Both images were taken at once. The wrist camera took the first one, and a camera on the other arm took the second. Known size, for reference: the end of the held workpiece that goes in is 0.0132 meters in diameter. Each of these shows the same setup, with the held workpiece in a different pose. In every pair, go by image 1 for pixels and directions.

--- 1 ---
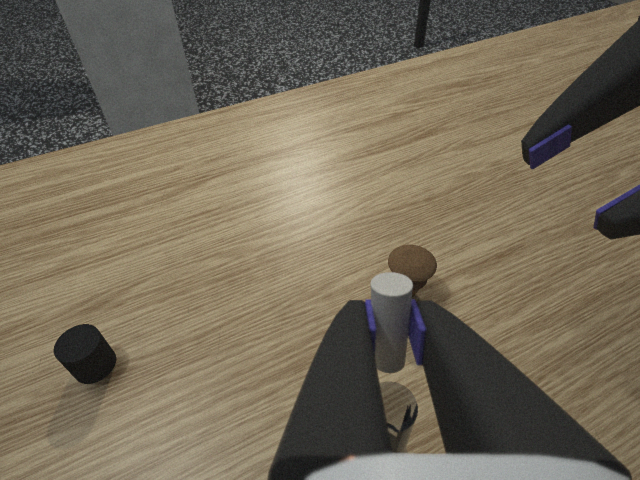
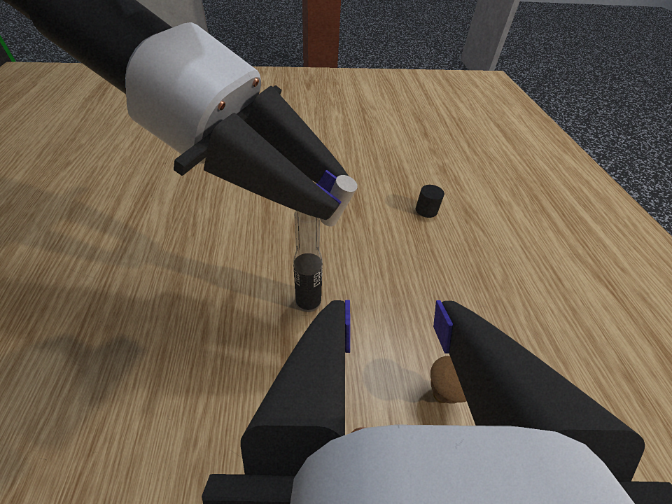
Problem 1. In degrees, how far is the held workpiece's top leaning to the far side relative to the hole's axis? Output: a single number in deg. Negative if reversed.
16

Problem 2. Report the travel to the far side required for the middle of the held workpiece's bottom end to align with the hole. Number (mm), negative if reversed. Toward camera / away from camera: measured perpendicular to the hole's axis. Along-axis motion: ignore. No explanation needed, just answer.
-16

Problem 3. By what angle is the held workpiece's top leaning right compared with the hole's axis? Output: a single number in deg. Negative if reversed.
-7

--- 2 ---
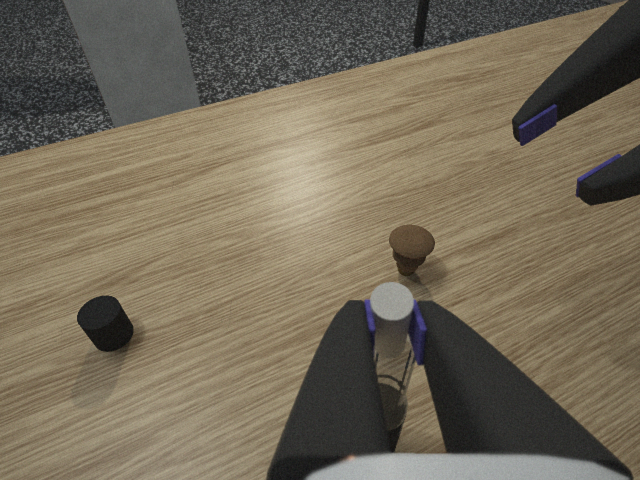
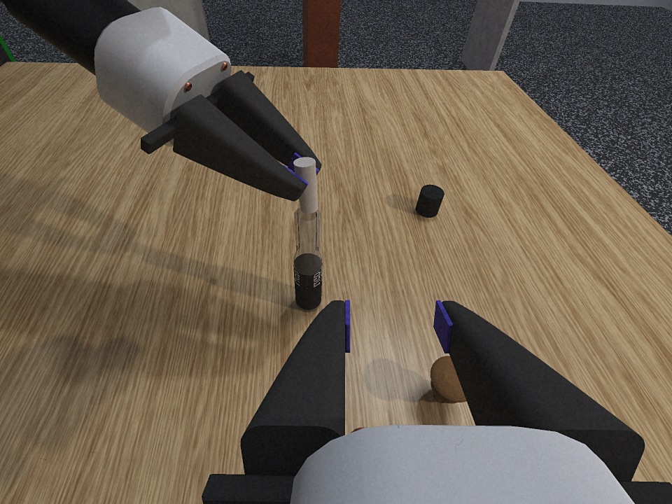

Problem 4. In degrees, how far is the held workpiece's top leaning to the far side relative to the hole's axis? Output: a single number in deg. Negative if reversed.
-9

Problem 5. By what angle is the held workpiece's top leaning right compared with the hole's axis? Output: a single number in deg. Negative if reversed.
-3

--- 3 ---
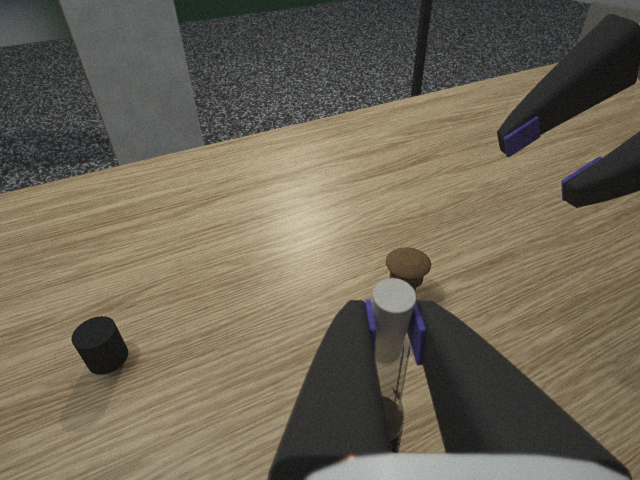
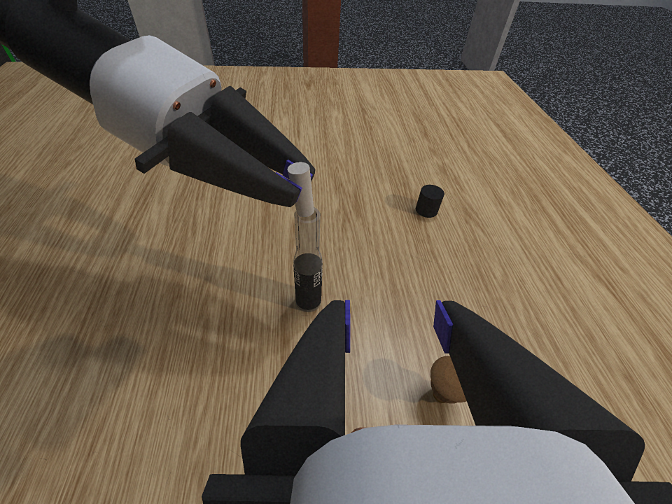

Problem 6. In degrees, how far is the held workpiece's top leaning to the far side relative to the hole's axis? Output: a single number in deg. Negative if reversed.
-7

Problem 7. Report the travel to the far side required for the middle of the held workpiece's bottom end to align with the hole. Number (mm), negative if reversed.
2

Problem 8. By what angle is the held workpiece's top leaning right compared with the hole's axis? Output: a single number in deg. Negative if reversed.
2
